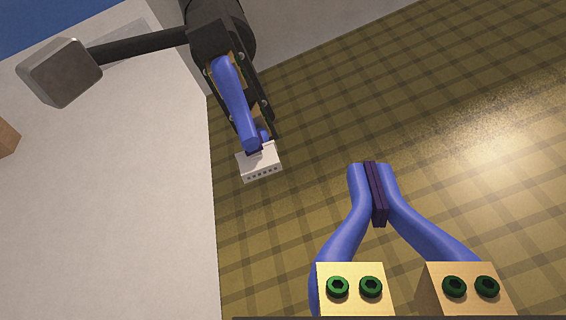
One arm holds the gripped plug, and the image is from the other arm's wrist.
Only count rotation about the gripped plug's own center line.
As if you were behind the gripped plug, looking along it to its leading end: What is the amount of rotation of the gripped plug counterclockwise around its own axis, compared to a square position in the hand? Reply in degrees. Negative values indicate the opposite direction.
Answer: 5
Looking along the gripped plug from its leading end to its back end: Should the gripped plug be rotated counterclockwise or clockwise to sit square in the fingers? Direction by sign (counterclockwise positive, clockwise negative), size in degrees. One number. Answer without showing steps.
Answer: 5
